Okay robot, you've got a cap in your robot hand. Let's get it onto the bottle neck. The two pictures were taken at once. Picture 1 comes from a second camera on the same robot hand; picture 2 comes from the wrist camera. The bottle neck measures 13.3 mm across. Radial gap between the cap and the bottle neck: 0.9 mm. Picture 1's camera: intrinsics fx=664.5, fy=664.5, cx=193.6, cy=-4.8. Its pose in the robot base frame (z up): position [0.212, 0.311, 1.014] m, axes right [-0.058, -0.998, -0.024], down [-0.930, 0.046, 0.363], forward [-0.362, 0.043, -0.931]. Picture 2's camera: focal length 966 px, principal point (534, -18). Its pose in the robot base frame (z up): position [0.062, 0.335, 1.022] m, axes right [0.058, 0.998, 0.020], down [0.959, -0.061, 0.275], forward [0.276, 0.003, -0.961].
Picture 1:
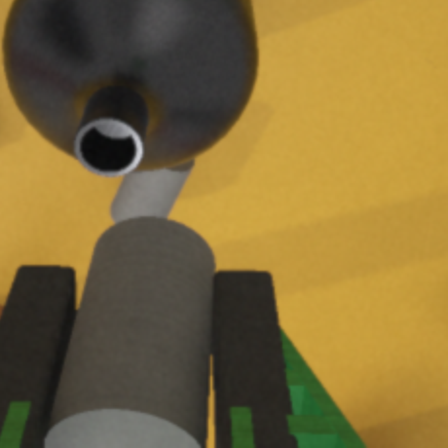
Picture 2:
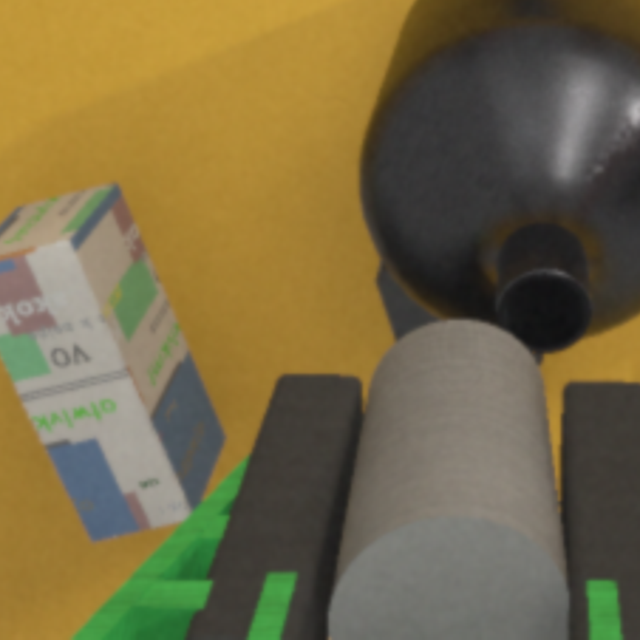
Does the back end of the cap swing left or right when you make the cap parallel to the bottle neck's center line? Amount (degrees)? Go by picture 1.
1° right
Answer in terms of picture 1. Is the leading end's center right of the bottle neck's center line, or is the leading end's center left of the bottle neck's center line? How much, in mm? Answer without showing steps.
11.2 mm right
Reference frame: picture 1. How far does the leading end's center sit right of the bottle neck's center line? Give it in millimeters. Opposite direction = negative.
11.2
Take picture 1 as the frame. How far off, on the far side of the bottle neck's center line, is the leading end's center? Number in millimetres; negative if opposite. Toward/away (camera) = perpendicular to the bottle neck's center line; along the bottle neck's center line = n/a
3.3
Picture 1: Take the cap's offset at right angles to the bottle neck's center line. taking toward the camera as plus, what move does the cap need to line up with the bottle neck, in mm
+3.3 mm
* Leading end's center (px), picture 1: (154, 260)
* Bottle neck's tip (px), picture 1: (108, 148)
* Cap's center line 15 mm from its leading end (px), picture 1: (141, 347)
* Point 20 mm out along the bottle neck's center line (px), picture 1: (90, 220)
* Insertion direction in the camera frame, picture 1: [0.02, -0.36, 0.93]
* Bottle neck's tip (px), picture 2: (544, 313)
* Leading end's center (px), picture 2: (457, 399)
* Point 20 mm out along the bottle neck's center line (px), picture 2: (549, 418)
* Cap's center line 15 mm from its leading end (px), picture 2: (454, 495)
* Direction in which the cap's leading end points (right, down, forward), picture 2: [-0.06, -0.19, 0.98]
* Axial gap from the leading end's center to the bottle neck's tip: 23.1 mm
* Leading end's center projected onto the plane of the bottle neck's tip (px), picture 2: (466, 280)
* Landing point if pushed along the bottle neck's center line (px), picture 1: (163, 172)
